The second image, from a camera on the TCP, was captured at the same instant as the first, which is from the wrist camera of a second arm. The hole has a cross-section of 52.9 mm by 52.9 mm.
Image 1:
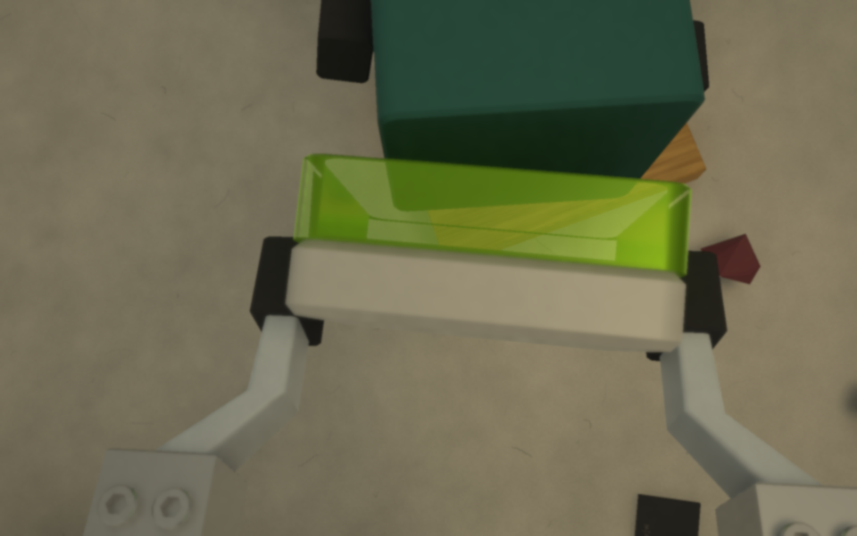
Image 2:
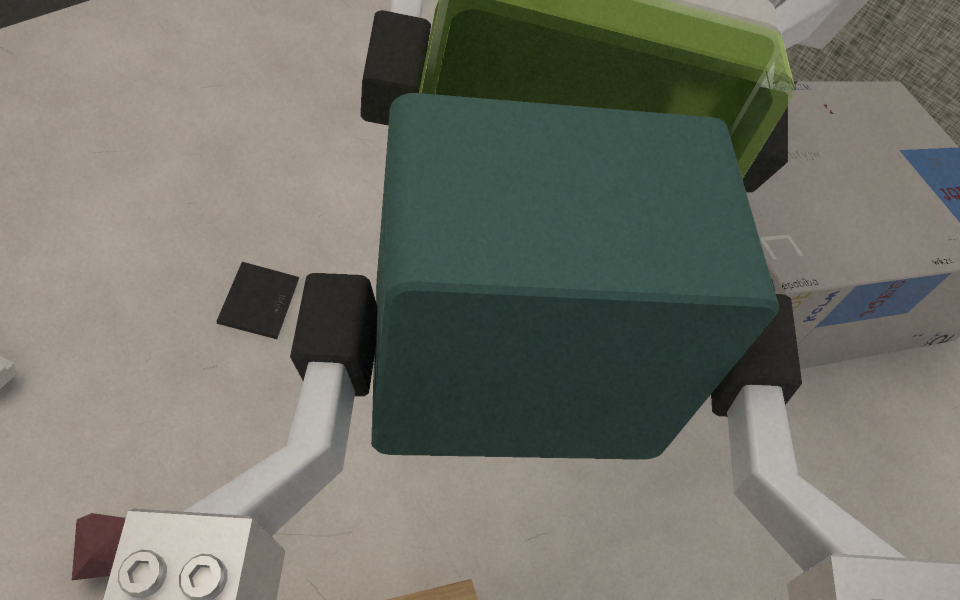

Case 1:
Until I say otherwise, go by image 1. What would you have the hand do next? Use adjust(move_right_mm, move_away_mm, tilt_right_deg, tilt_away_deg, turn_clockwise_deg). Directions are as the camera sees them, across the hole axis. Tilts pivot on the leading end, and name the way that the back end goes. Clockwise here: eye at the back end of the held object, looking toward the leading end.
adjust(-5.4, -3.5, 10, -6, 4)
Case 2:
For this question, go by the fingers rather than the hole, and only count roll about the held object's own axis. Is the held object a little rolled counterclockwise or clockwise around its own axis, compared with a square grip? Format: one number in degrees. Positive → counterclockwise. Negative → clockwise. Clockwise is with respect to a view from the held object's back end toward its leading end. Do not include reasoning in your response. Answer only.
-10
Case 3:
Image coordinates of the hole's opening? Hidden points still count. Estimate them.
(491, 205)
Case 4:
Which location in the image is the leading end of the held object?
(524, 165)
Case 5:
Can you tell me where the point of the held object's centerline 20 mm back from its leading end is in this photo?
(515, 68)
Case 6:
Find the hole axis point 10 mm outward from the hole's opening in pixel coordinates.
(496, 152)
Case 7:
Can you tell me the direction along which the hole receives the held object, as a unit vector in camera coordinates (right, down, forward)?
[-0.10, 0.99, -0.10]
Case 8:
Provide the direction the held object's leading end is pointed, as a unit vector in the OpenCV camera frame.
[0.06, 0.98, -0.21]
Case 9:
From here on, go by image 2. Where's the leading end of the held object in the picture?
(532, 213)
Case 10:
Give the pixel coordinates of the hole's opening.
(570, 173)
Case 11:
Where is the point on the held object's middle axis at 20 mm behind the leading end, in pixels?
(542, 310)
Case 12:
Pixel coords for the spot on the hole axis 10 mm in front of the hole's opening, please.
(568, 211)
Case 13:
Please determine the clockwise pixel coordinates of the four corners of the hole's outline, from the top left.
(454, 3), (781, 88), (655, 298), (402, 240)
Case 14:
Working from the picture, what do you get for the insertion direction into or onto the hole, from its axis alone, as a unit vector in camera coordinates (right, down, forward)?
[0.10, -0.75, 0.65]
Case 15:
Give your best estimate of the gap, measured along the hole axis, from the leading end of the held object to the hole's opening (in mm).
8.7
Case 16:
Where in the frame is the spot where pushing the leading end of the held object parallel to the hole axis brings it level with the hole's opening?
(535, 180)
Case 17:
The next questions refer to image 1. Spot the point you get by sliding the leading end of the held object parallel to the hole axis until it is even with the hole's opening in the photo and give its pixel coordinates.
(520, 211)
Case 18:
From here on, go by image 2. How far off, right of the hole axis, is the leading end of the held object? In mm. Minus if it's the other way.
-6.0
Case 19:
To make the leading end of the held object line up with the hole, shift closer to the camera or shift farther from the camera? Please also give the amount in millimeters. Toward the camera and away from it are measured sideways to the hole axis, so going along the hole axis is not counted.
2.1 mm closer
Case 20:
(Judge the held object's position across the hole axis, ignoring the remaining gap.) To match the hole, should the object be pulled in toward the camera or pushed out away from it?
Pulled in
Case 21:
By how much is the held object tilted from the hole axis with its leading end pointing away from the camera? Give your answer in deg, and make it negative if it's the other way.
-8
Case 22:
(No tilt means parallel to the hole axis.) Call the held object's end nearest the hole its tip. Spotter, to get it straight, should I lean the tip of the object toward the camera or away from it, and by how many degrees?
Away from the camera, 8°
